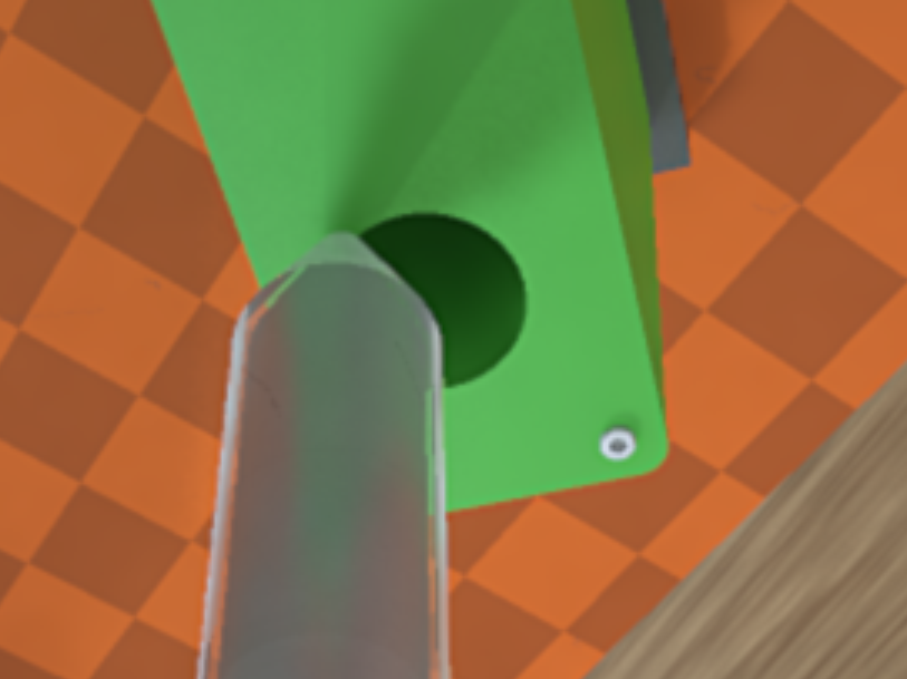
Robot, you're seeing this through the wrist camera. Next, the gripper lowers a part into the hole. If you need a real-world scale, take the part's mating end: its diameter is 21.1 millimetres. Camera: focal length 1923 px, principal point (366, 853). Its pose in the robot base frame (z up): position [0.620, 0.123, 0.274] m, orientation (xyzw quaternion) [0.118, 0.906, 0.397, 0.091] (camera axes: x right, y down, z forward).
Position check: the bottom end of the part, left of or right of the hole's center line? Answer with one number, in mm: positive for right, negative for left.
-10
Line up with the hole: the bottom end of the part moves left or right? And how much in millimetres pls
right, 10 mm
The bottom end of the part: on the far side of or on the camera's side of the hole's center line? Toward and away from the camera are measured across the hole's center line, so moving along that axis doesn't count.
camera's side
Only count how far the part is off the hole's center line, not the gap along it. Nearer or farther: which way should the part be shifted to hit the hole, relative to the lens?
Farther
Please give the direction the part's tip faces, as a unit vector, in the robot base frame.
[0.05, -0.02, -1.00]
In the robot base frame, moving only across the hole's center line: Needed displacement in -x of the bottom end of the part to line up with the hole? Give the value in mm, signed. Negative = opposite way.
7
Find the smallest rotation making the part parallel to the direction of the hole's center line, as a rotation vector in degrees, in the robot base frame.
[1, 3, 0]
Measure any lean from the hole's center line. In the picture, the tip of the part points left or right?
left
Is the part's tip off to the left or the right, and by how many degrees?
The left, 3°
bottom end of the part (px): (341, 254)
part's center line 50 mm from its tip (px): (329, 553)
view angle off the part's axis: 31 degrees
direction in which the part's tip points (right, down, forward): [0.01, -0.75, 0.67]
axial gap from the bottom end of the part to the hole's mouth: 1 mm
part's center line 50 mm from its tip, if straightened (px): (296, 549)
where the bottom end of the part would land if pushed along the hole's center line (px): (342, 247)
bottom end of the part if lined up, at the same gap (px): (426, 311)
